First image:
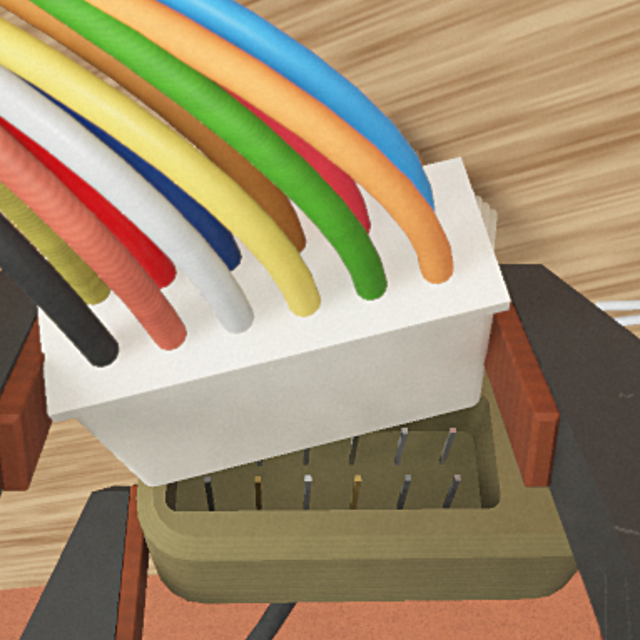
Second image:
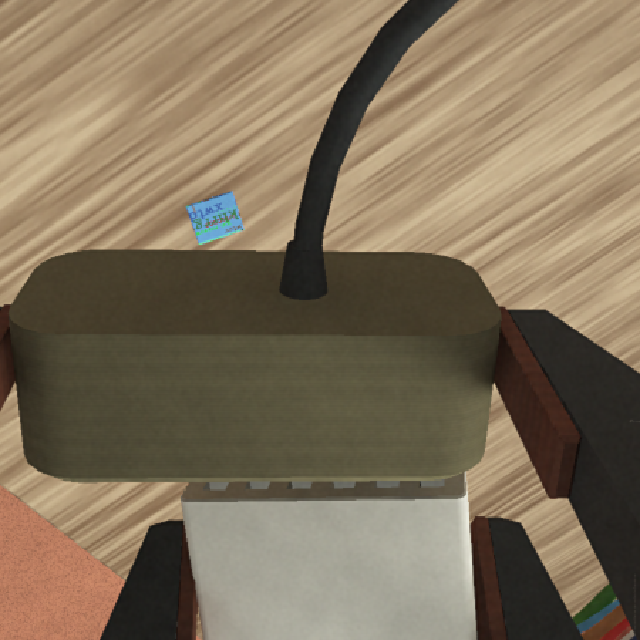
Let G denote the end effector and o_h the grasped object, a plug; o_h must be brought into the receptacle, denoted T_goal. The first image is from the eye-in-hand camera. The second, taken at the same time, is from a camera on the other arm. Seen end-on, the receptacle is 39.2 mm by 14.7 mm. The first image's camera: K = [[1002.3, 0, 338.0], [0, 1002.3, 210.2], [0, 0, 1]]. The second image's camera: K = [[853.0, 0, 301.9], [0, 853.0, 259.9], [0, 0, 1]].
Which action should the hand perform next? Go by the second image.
Swing the plug's tail end 8° left and 7° away from the camera, pivoting on its leading end. Twist it 12° clockwise, as seen from its tail end. Shift the plug 4 mm left and 4 mm toward the camera. Then guide it straight in.
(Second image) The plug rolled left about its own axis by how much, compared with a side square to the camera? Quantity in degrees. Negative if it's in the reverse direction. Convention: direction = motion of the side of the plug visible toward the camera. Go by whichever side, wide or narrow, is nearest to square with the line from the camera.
11
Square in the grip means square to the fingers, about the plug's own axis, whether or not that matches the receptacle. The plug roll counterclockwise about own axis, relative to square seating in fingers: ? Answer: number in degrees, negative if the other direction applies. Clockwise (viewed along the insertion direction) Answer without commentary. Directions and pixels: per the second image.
12
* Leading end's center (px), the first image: (301, 386)
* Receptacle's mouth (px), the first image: (333, 449)
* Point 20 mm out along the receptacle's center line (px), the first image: (342, 375)
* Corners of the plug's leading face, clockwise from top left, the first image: (127, 369), (447, 289), (483, 404), (144, 490)
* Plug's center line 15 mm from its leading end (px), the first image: (285, 339)
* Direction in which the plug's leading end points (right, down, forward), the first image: [0.08, 0.47, 0.88]
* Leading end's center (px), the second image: (324, 471)
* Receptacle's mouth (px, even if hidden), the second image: (299, 434)
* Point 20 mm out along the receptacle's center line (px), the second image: (295, 555)
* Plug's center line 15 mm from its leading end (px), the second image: (335, 564)
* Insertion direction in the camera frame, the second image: [0.03, -0.93, -0.37]
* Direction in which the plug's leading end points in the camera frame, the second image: [-0.11, -0.96, -0.25]
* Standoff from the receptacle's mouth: 9 mm
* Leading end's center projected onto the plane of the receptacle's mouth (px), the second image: (327, 417)
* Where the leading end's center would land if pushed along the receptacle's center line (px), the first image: (300, 417)
